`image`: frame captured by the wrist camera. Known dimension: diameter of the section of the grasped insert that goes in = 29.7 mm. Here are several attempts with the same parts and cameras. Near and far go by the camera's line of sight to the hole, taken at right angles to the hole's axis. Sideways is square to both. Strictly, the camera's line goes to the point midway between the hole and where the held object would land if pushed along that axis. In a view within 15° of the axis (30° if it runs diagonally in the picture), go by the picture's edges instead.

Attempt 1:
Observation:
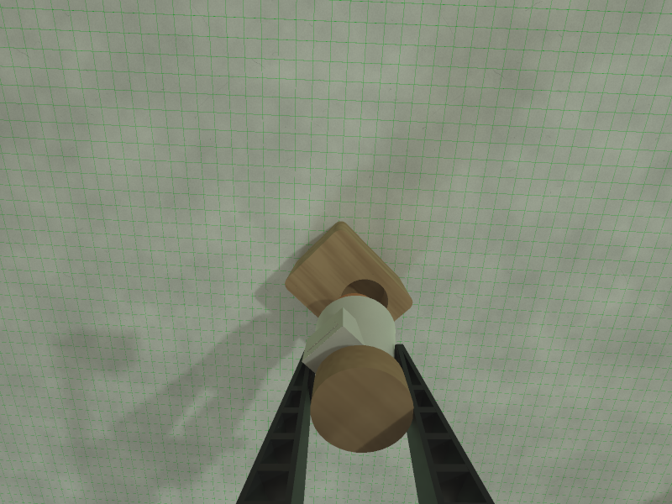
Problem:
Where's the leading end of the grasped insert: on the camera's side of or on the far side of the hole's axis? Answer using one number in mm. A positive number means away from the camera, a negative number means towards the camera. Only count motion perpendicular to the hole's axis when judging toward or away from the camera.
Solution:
-2
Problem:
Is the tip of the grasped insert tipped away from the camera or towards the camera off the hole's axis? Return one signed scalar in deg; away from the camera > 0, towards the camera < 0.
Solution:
0.0
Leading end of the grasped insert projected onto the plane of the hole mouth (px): (352, 300)
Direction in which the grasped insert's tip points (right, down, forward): [0.03, -0.25, 0.97]
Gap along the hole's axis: 21 mm

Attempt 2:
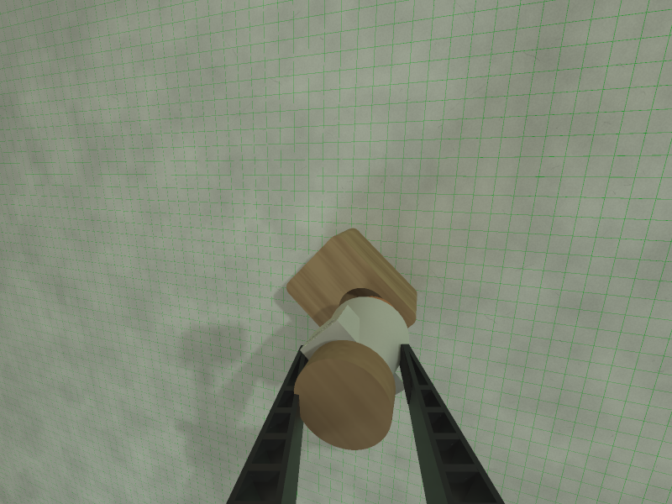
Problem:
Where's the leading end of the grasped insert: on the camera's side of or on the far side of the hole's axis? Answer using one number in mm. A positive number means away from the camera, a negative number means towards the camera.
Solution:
-3
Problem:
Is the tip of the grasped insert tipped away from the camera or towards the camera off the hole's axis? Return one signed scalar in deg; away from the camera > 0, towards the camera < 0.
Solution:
0.0
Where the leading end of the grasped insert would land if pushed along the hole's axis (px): (376, 313)
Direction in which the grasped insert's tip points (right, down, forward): [0.29, -0.20, 0.94]
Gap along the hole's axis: 9 mm

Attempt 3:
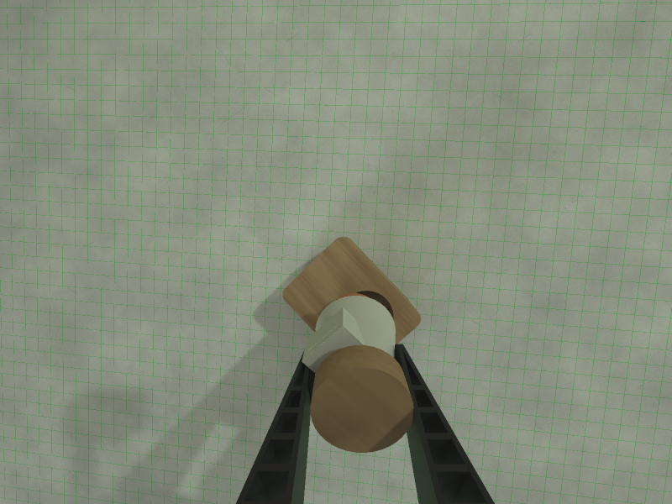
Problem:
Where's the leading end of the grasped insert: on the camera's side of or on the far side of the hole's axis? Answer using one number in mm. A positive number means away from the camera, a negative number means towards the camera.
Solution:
-2
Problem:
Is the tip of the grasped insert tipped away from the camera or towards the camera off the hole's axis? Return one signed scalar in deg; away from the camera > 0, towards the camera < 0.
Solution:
-11.0
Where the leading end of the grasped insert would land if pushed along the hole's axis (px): (354, 313)
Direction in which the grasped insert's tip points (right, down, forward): [0.03, -0.25, 0.97]
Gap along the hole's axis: 5 mm

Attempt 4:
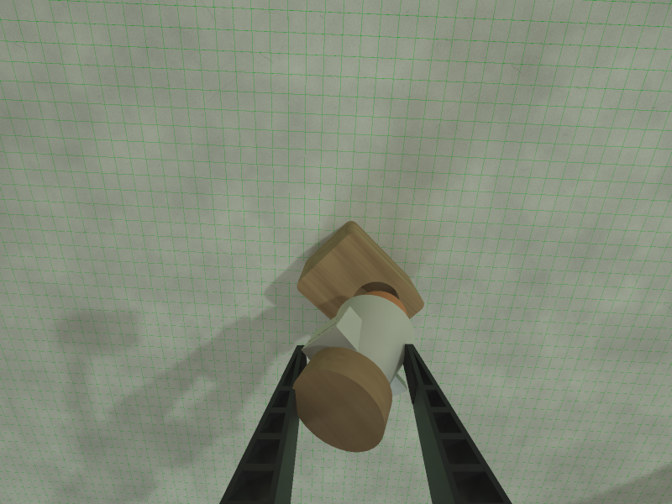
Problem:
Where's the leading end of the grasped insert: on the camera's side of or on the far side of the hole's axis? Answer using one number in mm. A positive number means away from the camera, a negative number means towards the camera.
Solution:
-6
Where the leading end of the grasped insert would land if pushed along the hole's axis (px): (376, 294)
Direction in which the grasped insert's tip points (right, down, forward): [0.38, -0.30, 0.87]
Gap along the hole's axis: 24 mm

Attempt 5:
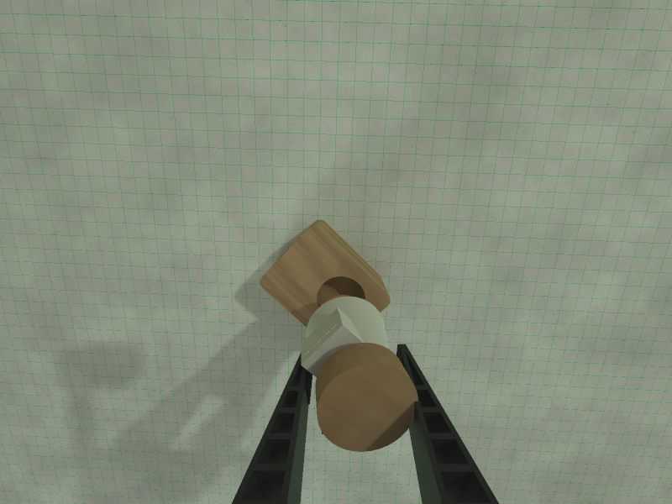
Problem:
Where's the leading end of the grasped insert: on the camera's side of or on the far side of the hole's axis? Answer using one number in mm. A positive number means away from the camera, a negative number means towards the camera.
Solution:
4
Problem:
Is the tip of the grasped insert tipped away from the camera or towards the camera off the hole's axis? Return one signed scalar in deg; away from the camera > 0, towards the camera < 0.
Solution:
0.3
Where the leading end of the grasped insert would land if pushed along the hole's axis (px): (341, 305)
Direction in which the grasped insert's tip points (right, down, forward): [-0.12, -0.22, 0.97]
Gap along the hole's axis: 18 mm

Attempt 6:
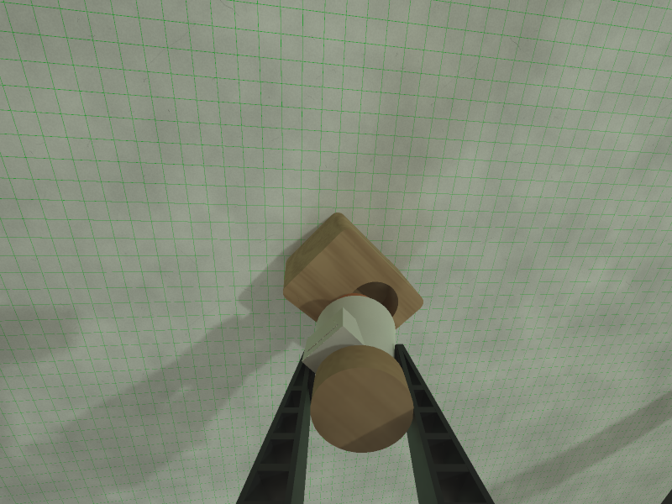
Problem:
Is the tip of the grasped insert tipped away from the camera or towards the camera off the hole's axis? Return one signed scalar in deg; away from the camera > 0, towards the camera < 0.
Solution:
9.2
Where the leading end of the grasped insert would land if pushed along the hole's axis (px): (353, 312)
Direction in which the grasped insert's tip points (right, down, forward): [0.03, -0.25, 0.97]
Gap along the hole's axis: 3 mm

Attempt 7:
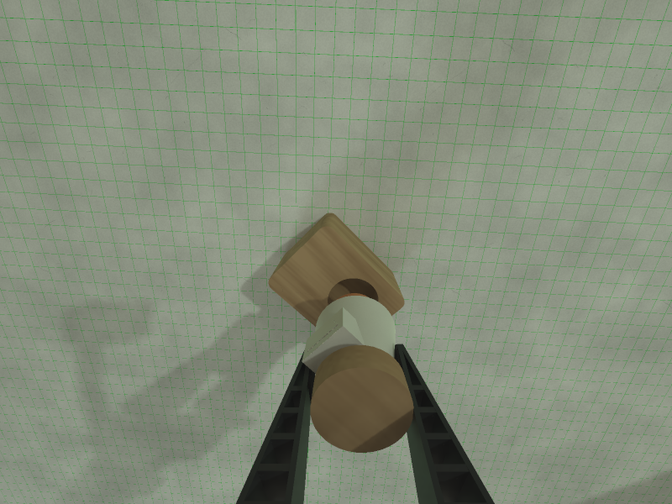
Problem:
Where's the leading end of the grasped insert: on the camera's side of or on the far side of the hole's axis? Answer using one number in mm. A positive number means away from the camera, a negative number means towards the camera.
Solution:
3
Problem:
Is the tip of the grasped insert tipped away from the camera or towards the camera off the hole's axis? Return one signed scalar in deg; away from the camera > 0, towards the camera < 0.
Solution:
4.6
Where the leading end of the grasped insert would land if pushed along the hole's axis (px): (353, 305)
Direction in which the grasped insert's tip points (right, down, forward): [0.03, -0.25, 0.97]
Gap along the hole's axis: 11 mm
